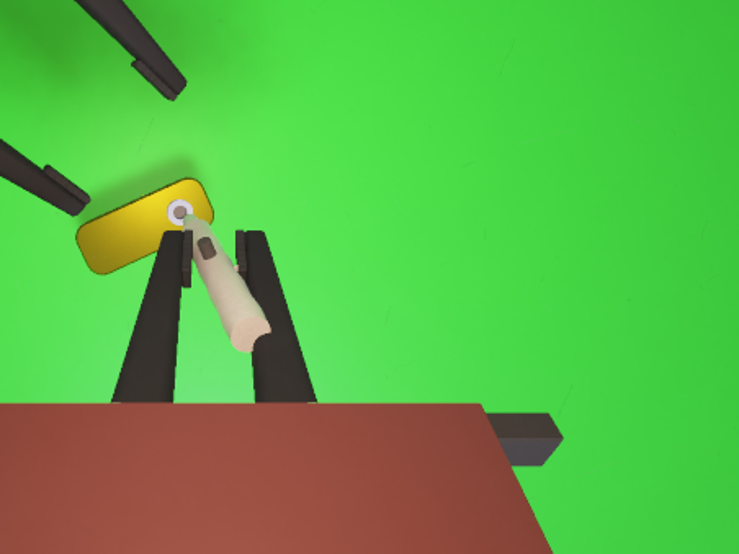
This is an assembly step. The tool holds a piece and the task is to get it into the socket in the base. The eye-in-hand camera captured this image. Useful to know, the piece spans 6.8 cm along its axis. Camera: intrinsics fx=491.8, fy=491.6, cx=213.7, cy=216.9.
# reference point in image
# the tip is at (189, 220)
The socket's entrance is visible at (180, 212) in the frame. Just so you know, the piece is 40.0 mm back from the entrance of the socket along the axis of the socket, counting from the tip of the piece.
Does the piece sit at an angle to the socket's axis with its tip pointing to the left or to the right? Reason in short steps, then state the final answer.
Tip at (189, 220)
50 mm back along its center line: (229, 293)
If it were straight, that would be at (204, 236)
The difference has a component of 25.7 px to the right
At about 3.98 px/mm, that's 25.7 / 3.98 = 6.5 mm
Its back end leans asin(6.5 / 50) = 7° that way, so its tip points to the left
So: Left
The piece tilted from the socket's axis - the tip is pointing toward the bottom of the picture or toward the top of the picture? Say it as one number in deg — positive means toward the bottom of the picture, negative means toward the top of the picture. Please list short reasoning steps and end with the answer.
Tip at (189, 220)
50 mm back along its center line: (229, 293)
If it were straight, that would be at (204, 236)
The difference has a component of 60.0 px toward the bottom of the picture
At about 3.97 px/mm, that's 60.0 / 3.97 = 15.1 mm
Its back end leans asin(15.1 / 50) = 18° that way, so its tip points toward the top of the picture
So: -18
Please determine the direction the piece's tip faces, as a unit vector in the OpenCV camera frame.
[-0.24, -0.37, 0.90]
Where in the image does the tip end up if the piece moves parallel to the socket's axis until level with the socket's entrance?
(183, 213)
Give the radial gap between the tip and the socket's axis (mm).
1.2 mm
